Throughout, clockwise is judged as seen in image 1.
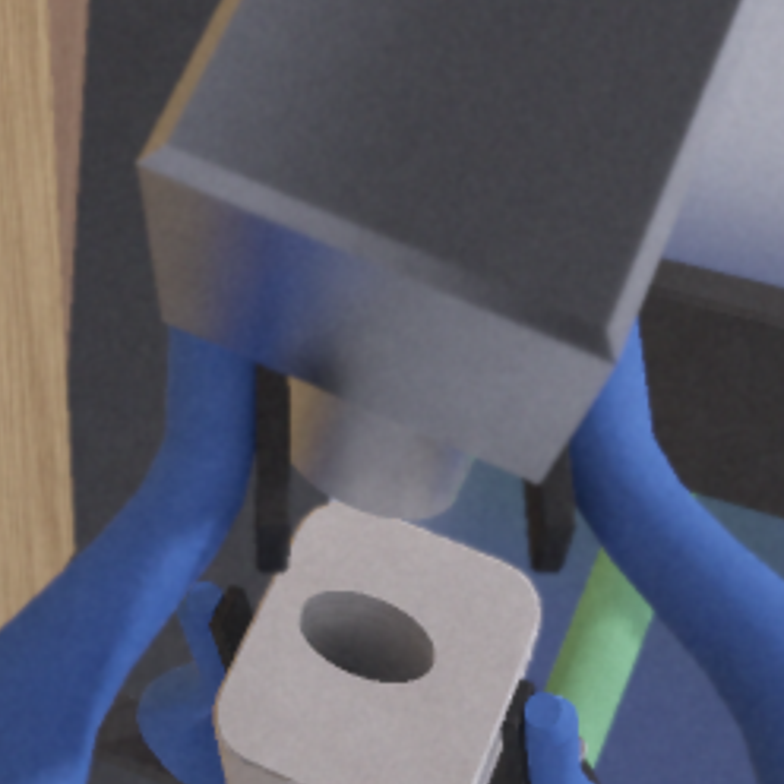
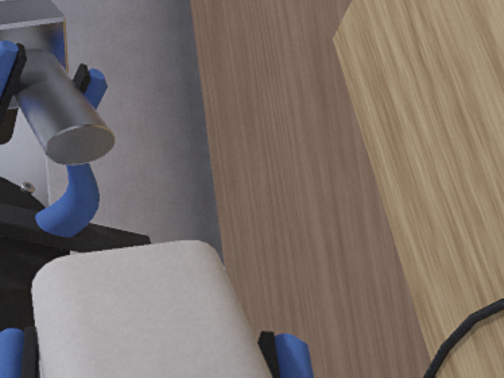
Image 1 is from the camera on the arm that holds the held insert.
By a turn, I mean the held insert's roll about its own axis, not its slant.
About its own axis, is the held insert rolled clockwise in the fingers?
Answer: Yes

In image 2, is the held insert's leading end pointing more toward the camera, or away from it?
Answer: Toward

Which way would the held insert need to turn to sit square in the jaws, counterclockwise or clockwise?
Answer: Counterclockwise
